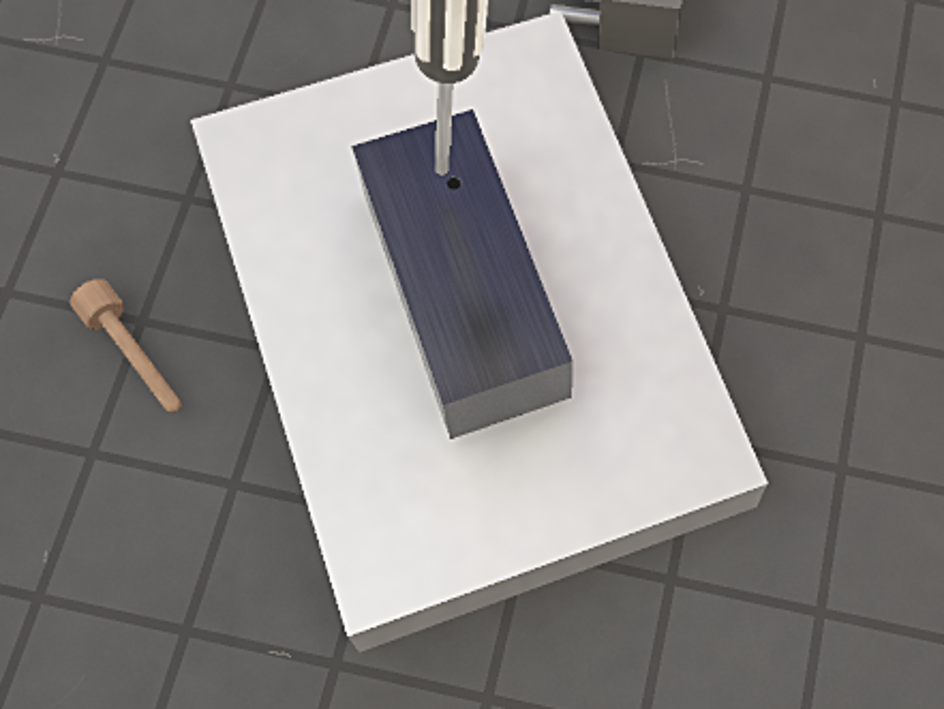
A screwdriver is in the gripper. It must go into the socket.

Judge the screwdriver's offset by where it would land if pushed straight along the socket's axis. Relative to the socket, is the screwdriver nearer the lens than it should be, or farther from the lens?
Nearer

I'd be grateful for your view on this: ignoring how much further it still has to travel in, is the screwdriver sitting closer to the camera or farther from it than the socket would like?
closer

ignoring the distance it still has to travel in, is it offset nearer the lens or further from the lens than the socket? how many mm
nearer the lens, 1.8 mm

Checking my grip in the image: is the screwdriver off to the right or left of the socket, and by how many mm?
Left, 2.5 mm

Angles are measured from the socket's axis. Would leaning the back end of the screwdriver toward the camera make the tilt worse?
Yes

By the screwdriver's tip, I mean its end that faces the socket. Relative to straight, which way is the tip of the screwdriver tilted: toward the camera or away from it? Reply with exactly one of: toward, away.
away

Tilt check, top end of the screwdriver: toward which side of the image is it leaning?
Right
